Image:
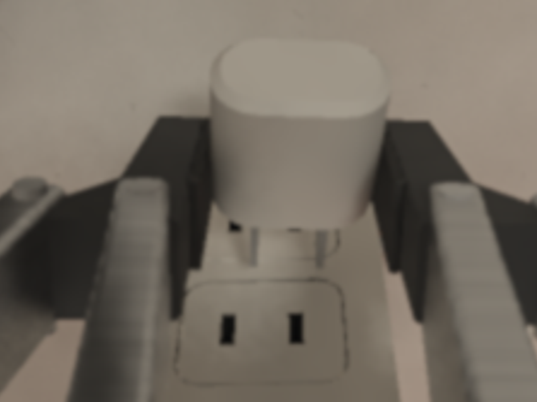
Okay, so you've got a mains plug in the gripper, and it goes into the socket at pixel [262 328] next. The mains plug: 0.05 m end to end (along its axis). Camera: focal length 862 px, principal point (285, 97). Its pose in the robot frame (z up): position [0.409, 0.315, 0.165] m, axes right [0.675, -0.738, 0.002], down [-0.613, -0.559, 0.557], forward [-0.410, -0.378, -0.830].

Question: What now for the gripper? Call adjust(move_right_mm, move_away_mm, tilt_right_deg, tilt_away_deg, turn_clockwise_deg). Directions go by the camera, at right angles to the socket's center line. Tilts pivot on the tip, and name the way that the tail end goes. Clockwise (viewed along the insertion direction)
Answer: adjust(-5.3, -13.2, -4, 12, 0)

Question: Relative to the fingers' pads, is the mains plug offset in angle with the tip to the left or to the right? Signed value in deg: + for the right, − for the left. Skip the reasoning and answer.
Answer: -1

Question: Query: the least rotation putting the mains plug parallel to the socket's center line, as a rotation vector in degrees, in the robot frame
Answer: [-8, 8, 4]

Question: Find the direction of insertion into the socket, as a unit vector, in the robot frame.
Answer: [-0.72, -0.69, 0.00]

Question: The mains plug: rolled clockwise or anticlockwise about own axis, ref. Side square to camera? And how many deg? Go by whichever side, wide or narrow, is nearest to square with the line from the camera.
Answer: 4 degrees anticlockwise

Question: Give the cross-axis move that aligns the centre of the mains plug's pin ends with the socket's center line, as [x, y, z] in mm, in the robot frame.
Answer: [-3.3, 3.4, 13.4]

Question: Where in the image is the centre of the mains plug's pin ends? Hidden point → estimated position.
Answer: (286, 255)

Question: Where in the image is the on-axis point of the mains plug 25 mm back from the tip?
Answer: (292, 174)

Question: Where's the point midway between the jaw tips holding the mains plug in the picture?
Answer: (293, 158)

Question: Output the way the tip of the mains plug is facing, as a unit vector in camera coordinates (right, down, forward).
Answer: [-0.05, 0.70, 0.71]

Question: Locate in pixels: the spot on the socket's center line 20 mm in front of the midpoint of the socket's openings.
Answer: (257, 250)

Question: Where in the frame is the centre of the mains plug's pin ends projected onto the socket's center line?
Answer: (260, 307)
